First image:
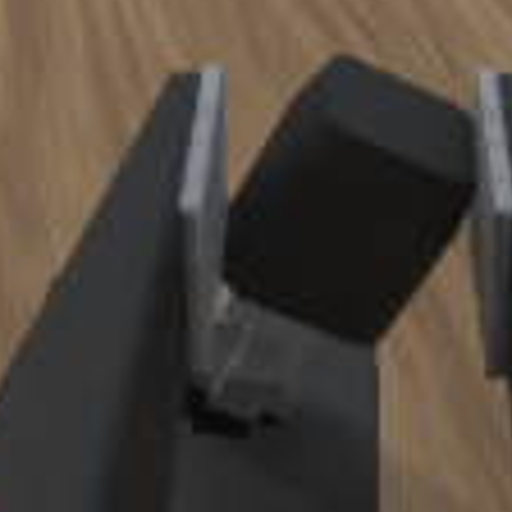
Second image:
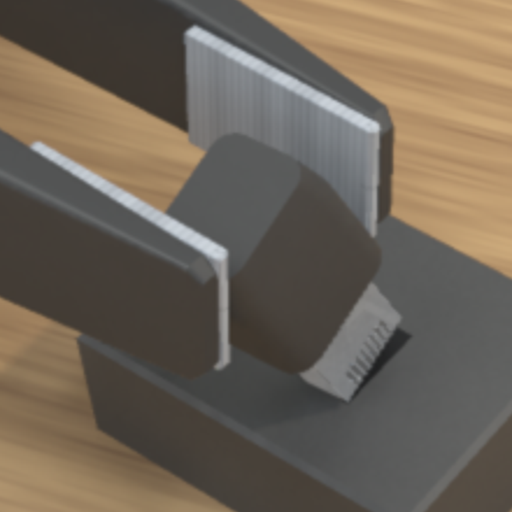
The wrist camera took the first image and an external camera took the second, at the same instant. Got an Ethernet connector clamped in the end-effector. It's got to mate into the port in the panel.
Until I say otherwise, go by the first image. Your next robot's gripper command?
Swing the Ethernet connector's back end 21° left and 6° farther from the camera, pivoting on its lower end. Shift the Ethernet connector 0.9 mm left and 0.6 mm closer to the camera. Then slide it straight in.
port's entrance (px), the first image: (223, 399)
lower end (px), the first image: (234, 378)
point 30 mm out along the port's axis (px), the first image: (249, 144)
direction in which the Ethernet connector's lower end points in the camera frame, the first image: [-0.47, 0.69, 0.55]
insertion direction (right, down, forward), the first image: [-0.12, 0.84, 0.53]
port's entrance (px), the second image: (356, 355)
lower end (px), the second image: (353, 349)
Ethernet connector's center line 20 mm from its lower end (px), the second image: (286, 274)
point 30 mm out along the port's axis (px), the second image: (335, 179)
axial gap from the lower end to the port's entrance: 2.4 mm
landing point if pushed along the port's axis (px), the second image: (355, 362)
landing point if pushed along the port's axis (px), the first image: (232, 396)
